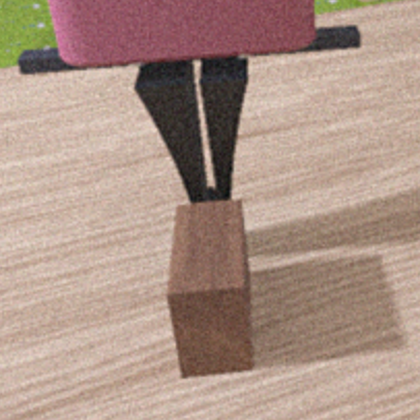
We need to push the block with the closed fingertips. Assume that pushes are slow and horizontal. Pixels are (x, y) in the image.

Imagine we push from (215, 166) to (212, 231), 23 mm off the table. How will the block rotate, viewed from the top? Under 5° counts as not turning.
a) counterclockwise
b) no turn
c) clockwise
b
